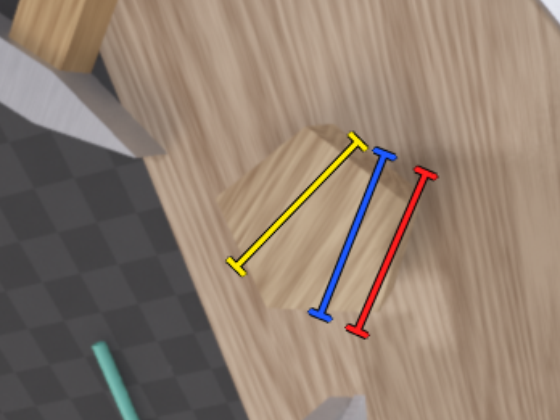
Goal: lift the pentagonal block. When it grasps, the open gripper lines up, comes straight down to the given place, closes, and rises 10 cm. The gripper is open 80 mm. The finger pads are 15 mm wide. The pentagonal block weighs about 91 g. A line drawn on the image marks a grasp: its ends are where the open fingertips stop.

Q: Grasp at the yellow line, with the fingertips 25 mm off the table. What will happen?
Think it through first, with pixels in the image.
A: Open fingertips: [236, 266] and [357, 141]
Way in: clear.
The fingers overlap it by 12 mm from their tips.
Width at the pads: 66 mm
Once gripped, the pads press on it about 20° from head-on.
Weight: about 91 g
Center of mass: [328, 225], 14 mm horizontally from the middle of where it's gripped
The pads can hold that.
Answer: It's held firmly, and lifts cleanly.
